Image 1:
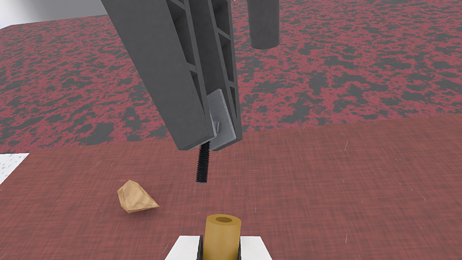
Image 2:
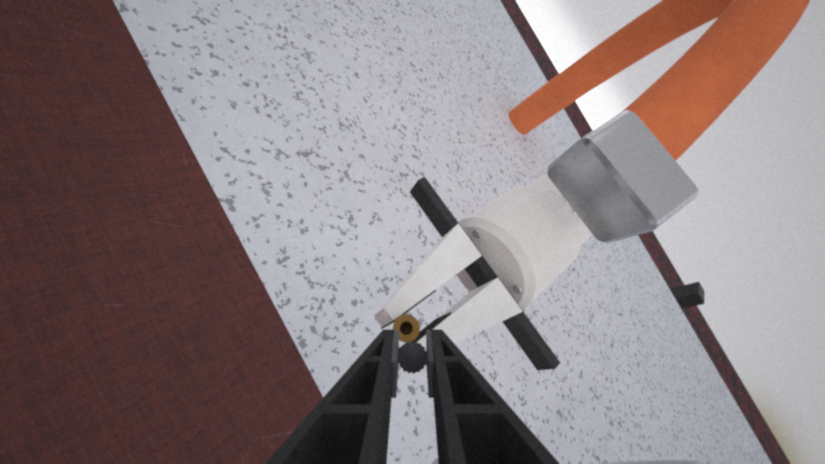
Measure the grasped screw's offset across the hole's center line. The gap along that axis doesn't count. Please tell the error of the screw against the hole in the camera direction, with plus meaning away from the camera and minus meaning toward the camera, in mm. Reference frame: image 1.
+3.3 mm
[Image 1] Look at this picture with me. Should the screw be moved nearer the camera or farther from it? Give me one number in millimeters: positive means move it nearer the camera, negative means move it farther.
+3.3 mm
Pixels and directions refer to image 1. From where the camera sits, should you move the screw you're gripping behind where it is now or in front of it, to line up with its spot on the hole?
In front
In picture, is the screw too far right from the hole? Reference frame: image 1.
No
